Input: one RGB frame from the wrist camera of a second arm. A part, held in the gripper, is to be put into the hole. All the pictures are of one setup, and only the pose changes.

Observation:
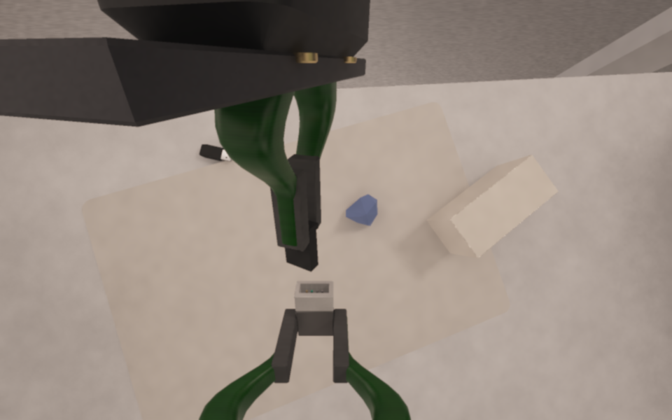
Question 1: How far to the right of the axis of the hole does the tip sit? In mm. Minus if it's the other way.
-3.8
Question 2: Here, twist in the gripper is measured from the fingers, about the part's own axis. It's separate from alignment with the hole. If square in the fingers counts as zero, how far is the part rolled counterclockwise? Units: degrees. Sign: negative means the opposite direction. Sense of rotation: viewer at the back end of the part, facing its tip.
-14.8
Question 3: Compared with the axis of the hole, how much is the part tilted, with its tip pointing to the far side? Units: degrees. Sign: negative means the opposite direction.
-4.3
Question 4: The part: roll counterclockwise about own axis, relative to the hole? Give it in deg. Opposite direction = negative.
-30.2

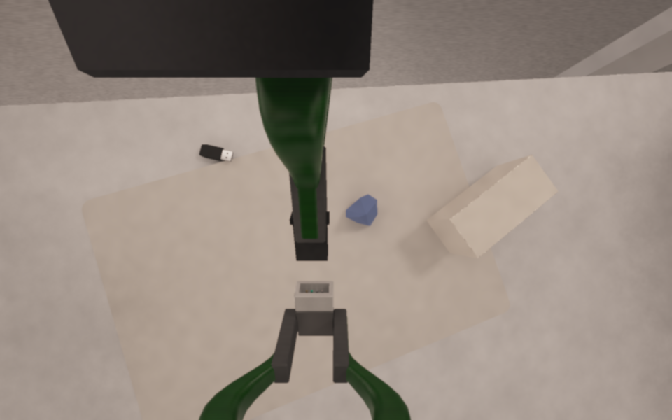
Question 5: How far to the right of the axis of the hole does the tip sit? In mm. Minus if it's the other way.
0.0
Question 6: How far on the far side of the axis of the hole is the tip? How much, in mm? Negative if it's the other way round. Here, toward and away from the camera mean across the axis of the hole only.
-0.1
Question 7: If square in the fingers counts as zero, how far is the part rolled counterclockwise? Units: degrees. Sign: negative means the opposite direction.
0.0
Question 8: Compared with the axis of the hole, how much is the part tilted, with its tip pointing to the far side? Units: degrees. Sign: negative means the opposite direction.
0.4
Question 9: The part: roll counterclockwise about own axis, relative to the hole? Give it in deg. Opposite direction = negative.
0.0

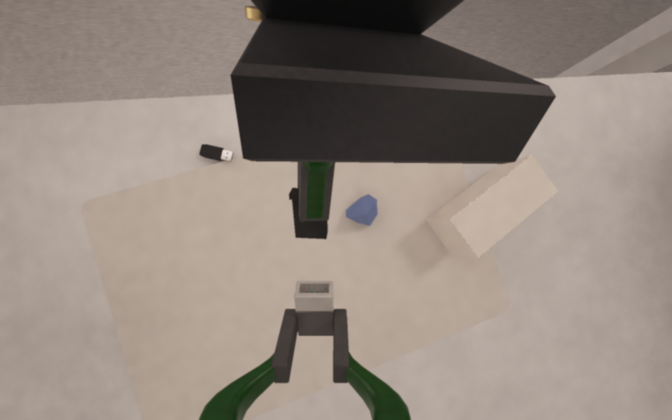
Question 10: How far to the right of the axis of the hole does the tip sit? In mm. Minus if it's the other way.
0.3
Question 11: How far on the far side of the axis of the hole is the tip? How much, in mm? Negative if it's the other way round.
4.2
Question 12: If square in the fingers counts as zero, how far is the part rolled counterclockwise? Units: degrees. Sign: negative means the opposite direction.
-13.0
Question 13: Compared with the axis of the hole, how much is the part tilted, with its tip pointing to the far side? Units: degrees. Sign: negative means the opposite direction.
0.0
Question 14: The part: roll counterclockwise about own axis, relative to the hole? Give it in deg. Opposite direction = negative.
-4.3

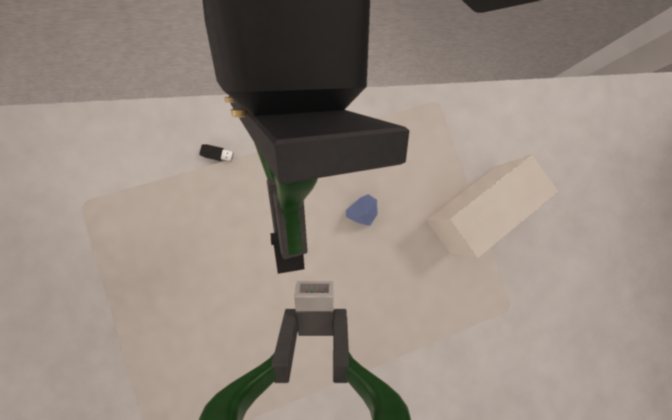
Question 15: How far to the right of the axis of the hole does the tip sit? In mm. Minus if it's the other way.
-8.5
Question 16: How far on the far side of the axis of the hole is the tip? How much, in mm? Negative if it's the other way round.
11.8
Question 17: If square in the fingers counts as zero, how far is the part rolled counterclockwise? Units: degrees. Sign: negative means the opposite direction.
-9.4
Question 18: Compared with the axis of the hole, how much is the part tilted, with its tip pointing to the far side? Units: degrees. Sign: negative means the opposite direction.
1.7
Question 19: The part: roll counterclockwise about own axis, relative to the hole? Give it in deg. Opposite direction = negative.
14.1

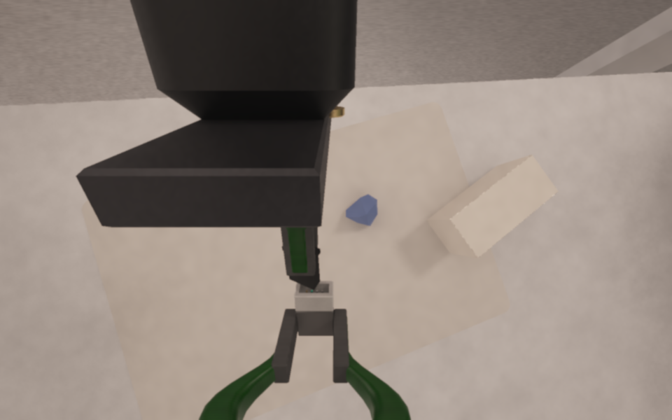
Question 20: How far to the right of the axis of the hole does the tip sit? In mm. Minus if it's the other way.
-3.4
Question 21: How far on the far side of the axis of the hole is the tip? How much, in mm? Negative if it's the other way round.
1.5
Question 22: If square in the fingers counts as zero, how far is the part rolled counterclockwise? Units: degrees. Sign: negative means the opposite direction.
-26.9
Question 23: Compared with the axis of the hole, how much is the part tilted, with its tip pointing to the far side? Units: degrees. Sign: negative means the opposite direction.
5.7
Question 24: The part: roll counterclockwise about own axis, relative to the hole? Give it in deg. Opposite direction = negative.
-26.9

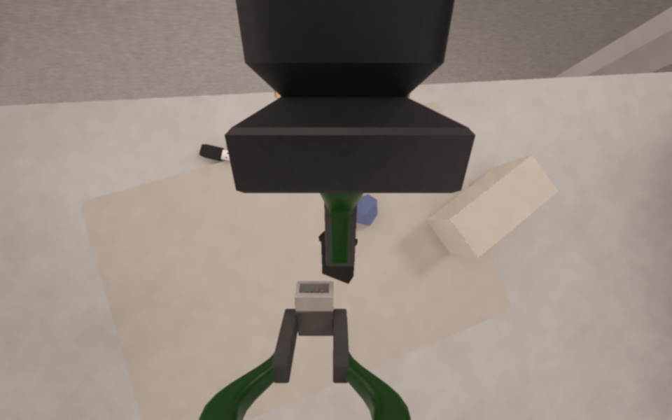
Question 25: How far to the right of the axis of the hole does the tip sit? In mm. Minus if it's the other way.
9.1
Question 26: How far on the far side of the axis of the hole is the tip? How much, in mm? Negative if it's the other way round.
0.1
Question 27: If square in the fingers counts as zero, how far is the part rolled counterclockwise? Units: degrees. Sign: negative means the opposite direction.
-28.3
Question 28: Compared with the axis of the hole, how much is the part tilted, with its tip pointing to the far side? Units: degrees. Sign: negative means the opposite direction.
0.0
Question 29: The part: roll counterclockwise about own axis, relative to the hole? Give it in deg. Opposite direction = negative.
-28.3

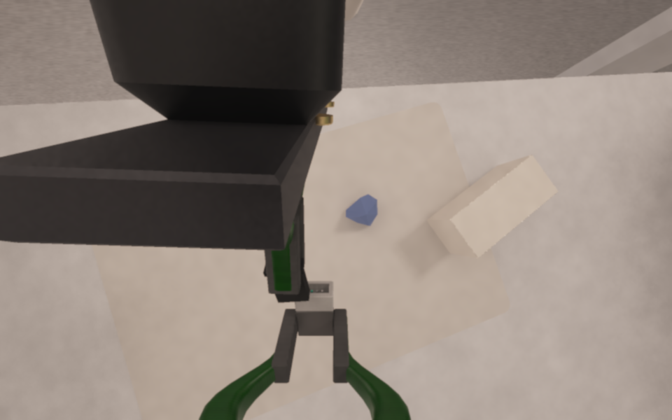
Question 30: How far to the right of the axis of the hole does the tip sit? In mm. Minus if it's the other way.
-7.5
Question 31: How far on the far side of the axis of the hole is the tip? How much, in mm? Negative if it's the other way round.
-4.7
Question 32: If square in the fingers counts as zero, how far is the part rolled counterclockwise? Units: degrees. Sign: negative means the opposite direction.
-0.8
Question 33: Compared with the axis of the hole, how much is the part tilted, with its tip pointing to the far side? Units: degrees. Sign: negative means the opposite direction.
7.3
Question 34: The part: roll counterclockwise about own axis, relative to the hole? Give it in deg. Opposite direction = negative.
0.0
